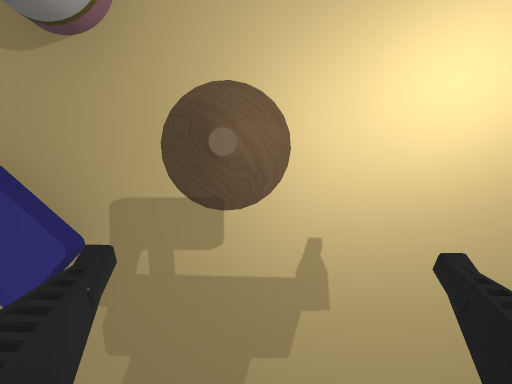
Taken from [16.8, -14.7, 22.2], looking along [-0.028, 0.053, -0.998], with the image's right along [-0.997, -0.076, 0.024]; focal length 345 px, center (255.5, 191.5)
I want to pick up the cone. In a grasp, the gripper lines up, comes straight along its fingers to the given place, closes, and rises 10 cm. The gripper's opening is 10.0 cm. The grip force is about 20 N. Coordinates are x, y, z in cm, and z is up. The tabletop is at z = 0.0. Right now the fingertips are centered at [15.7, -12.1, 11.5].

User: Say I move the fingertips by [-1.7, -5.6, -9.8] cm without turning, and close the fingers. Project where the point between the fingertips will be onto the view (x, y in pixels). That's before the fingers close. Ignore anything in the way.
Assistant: [299, 124]

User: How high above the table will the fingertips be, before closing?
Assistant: 1.7 cm

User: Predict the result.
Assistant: A finger hits the cone on the way in.

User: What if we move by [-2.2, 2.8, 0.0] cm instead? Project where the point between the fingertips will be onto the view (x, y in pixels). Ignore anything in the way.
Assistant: [340, 348]

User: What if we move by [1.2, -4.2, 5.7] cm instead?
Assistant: [249, 54]
